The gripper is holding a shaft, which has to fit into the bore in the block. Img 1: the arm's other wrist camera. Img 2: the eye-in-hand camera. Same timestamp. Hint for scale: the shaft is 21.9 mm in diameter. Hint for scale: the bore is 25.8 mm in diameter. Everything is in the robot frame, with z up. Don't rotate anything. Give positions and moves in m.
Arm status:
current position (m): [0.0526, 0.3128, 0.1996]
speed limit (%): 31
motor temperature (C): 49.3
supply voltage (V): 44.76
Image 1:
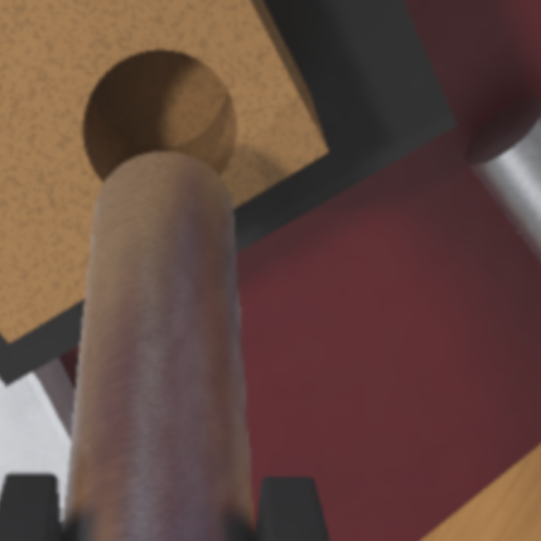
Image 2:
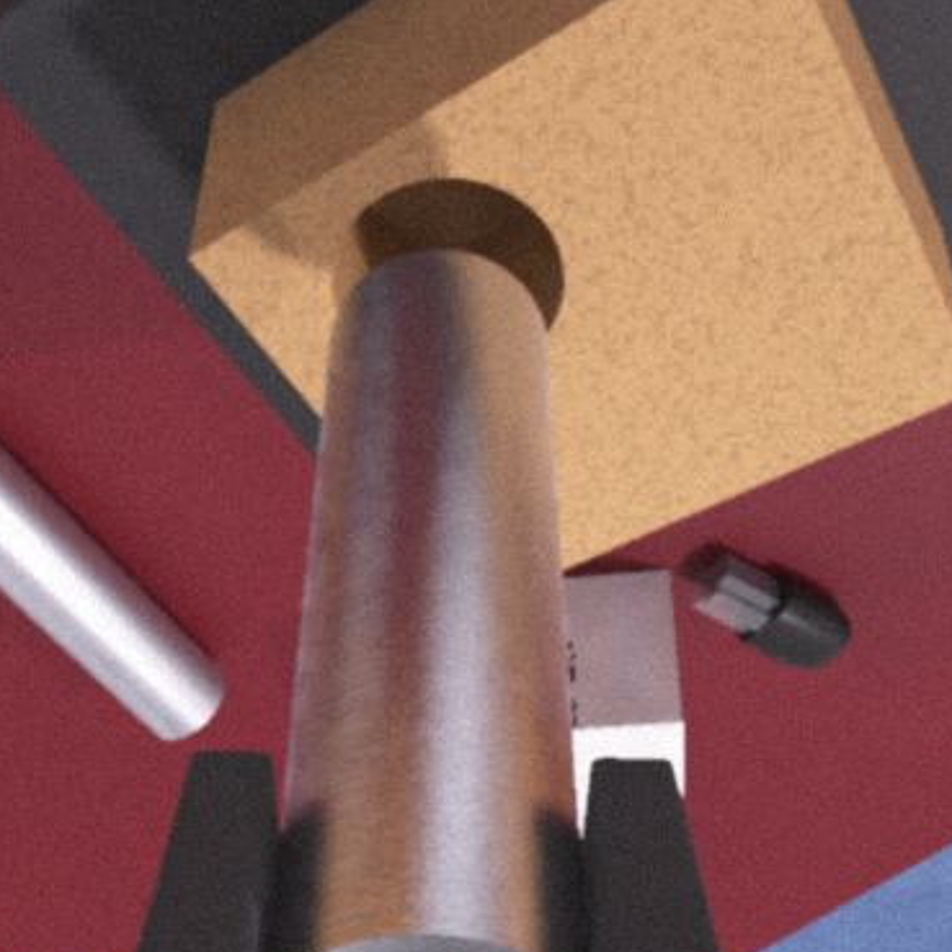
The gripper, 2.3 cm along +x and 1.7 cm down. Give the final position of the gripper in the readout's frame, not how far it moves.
[0.0756, 0.3128, 0.1826]
